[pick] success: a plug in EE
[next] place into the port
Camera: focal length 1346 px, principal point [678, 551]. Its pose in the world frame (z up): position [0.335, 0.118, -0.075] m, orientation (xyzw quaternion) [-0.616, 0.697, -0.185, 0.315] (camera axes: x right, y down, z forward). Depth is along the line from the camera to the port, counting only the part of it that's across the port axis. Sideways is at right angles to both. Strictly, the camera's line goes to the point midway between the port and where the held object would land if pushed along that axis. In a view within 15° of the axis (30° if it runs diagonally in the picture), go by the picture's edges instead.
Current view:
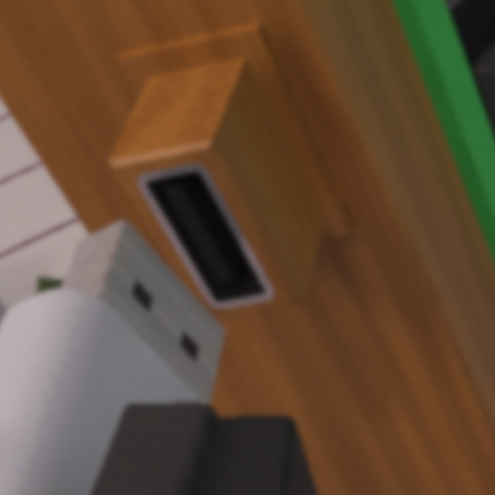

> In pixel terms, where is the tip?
[154, 286]

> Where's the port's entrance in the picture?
[208, 239]

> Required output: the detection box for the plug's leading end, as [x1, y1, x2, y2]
[76, 216, 227, 351]

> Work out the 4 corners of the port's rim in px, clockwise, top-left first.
[143, 181], [199, 169], [268, 293], [216, 303]

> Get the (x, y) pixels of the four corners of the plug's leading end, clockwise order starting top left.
[76, 239], [125, 216], [227, 330], [181, 351]

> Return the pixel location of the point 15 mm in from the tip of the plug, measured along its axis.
[118, 415]

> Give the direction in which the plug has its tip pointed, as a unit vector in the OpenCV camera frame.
[-0.09, -0.74, 0.67]

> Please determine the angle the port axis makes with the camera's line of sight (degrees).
39 degrees

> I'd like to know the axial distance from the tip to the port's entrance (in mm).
6.7 mm

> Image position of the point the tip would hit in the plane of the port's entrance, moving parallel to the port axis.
[175, 236]

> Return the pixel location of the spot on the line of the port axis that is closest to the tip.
[188, 290]

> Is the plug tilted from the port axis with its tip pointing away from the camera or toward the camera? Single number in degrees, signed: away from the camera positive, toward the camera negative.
3

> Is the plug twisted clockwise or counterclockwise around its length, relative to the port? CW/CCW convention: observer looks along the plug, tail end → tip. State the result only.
counterclockwise

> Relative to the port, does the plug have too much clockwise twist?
No.

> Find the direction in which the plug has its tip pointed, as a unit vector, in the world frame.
[1.00, 0.05, 0.00]

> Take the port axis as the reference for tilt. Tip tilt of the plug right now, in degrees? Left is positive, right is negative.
+4°

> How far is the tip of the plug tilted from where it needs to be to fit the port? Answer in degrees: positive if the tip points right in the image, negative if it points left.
-4°

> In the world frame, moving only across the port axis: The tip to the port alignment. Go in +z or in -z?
-z

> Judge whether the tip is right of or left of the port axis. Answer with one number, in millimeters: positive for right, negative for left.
-2.4

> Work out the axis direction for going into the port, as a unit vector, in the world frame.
[1.00, -0.03, 0.00]

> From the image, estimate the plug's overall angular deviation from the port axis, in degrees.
5 degrees

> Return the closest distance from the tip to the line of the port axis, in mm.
2.6 mm
